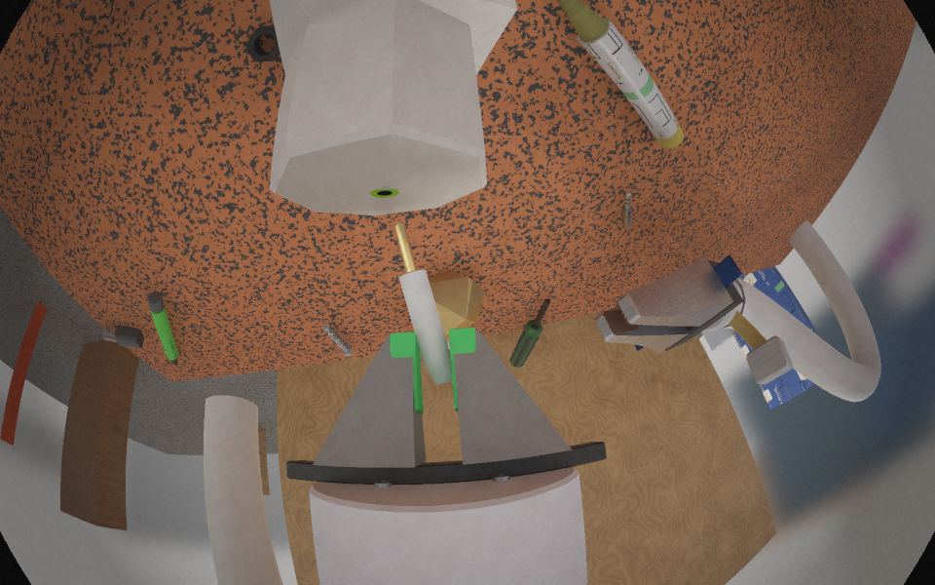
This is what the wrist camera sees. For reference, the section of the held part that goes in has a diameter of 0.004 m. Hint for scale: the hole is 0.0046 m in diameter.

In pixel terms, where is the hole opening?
(384, 193)
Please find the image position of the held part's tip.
(398, 224)
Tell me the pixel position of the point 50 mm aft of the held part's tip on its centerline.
(438, 363)
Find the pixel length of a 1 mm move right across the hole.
3.4
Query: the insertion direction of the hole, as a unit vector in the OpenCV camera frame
[-0.08, -1.00, 0.01]
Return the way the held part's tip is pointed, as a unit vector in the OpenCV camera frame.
[-0.28, -0.96, 0.01]
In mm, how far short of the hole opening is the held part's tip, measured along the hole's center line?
5.0 mm
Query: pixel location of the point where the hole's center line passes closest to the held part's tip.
(385, 209)
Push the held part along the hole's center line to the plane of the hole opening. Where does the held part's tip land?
(398, 210)
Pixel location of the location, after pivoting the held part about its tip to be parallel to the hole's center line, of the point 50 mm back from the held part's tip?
(409, 368)
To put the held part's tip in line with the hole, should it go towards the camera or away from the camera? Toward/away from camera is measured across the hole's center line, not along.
Towards
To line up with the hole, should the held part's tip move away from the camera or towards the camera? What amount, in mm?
Towards, 19.8 mm
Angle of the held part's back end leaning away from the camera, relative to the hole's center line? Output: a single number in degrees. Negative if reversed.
-3
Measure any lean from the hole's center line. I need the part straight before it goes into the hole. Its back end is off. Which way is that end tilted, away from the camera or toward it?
Toward the camera.
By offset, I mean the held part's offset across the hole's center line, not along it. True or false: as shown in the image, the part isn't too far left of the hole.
True
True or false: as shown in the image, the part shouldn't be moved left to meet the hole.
False
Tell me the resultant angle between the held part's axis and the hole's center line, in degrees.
12 degrees
